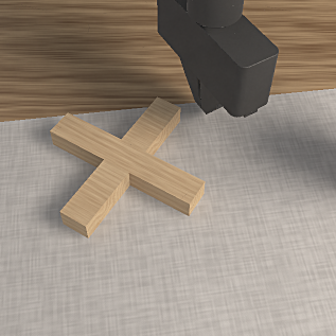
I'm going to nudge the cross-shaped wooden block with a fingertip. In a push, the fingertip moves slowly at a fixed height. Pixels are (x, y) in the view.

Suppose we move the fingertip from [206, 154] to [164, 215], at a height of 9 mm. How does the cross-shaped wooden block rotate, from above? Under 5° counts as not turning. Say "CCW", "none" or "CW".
CW
